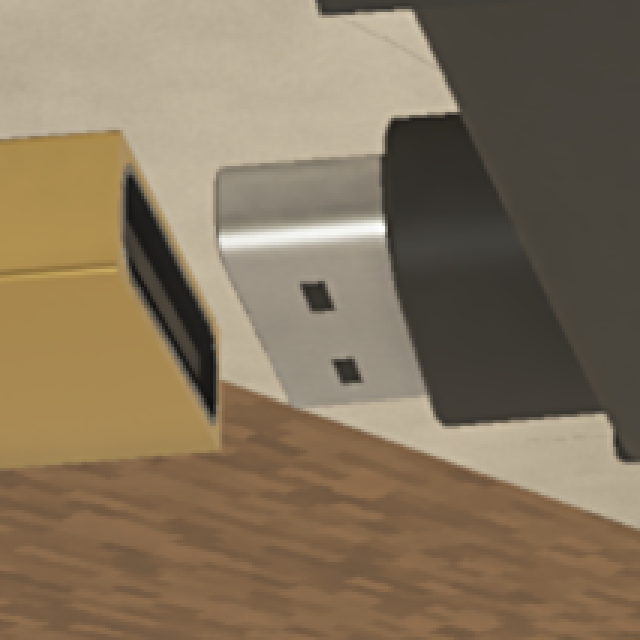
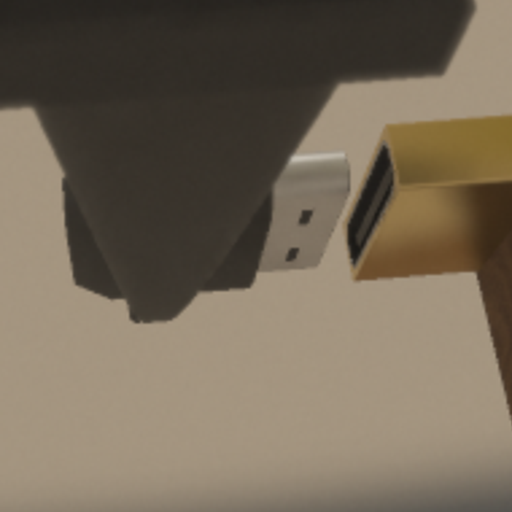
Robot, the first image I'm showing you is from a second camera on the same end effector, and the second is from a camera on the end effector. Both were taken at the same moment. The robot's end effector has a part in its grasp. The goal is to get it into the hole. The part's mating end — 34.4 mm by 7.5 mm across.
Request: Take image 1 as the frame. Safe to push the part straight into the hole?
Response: Yes. It's lined up and straight, so push it straight in.
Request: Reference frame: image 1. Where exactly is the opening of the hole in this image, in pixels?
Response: (175, 304)
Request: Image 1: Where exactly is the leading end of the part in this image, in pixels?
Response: (258, 297)
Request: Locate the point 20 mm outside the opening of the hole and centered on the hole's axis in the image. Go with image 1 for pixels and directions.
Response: (433, 283)
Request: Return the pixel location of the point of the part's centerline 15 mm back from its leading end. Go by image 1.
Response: (452, 280)
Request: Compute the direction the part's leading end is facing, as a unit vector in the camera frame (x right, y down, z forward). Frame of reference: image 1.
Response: [-1.00, 0.09, -0.02]
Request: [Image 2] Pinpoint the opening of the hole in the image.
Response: (368, 209)
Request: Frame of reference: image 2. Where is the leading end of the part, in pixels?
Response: (329, 213)
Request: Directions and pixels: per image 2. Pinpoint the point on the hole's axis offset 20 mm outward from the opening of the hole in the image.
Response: (247, 219)
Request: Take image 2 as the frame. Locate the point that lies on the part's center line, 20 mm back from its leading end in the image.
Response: (208, 222)
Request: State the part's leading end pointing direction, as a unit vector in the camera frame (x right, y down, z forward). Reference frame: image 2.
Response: [1.00, -0.08, 0.04]
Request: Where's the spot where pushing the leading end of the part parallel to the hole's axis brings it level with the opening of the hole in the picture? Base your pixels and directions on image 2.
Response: (368, 209)
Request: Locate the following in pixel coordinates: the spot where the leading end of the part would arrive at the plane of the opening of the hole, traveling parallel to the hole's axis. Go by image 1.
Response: (175, 303)
